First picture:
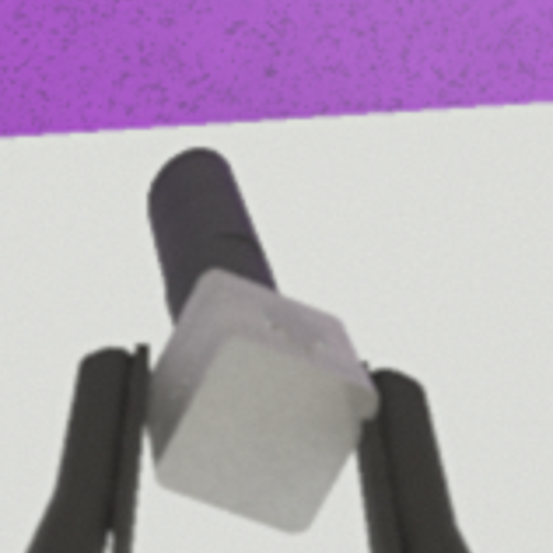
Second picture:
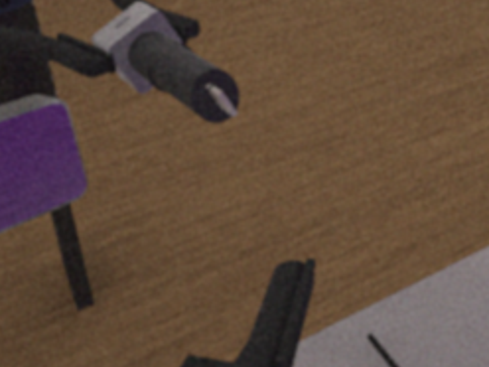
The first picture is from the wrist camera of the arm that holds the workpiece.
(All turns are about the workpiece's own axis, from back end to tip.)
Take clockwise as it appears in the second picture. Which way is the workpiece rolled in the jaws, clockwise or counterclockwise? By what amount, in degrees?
Counterclockwise, 24°
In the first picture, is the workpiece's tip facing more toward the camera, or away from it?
Away
